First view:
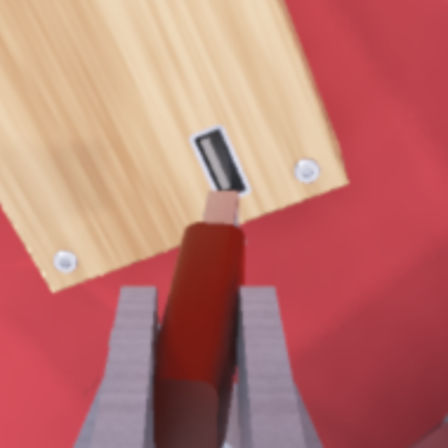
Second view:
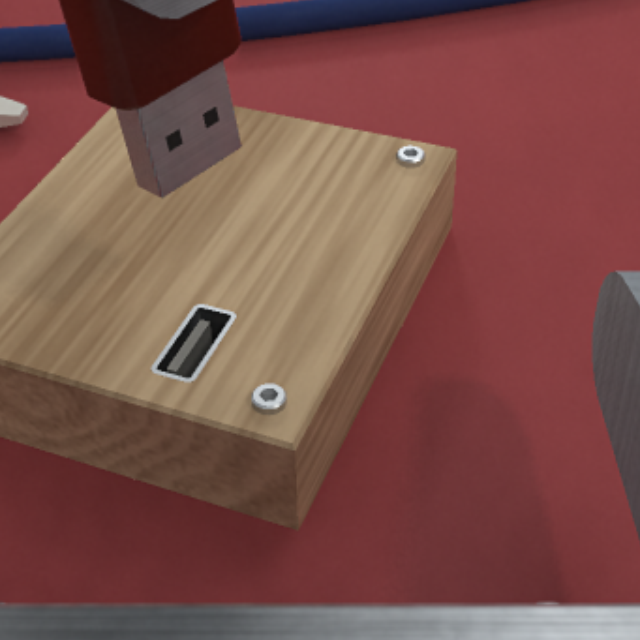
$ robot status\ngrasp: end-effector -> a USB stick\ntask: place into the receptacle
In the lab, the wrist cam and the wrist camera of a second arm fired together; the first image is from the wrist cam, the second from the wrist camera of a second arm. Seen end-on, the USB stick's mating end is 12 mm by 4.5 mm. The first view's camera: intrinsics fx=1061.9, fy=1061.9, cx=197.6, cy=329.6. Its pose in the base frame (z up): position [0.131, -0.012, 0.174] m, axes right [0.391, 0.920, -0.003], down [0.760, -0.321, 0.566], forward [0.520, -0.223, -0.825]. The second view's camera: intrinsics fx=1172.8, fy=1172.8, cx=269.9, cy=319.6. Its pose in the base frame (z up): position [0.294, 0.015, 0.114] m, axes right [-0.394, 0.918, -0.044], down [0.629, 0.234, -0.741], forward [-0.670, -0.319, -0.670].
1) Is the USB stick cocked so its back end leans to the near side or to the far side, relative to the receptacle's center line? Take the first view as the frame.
Far side

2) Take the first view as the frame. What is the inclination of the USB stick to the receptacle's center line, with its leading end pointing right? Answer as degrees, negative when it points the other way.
6.9

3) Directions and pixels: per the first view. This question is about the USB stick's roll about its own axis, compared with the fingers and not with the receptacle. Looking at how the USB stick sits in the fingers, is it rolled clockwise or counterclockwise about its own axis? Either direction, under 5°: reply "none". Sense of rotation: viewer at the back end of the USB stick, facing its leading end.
none

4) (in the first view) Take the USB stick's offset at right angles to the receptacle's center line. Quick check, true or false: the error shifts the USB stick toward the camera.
True

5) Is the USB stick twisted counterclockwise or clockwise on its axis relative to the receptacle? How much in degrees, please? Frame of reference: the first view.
Clockwise, 23.0°

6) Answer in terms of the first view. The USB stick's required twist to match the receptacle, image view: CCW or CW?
CCW

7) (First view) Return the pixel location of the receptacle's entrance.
(220, 164)

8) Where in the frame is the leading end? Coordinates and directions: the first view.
(223, 226)

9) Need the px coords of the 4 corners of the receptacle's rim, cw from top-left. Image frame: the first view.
(192, 138), (219, 127), (247, 190), (221, 200)

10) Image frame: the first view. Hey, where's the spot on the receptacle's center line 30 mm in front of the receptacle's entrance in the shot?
(223, 257)

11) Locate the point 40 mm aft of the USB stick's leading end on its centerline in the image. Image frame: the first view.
(188, 413)

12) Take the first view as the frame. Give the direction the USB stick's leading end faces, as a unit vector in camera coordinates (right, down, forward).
[0.12, -0.61, 0.78]

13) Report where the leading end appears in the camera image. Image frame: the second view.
(190, 167)

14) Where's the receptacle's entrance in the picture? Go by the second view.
(194, 342)

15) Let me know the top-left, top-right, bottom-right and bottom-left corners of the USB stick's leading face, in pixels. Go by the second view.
(136, 187), (217, 136), (243, 147), (162, 200)

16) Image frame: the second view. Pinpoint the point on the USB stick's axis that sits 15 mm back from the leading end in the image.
(159, 44)

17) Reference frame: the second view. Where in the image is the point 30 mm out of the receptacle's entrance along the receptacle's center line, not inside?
(170, 137)

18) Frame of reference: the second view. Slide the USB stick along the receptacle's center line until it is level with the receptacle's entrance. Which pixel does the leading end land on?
(208, 332)

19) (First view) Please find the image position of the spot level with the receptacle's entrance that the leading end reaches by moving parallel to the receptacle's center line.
(220, 151)
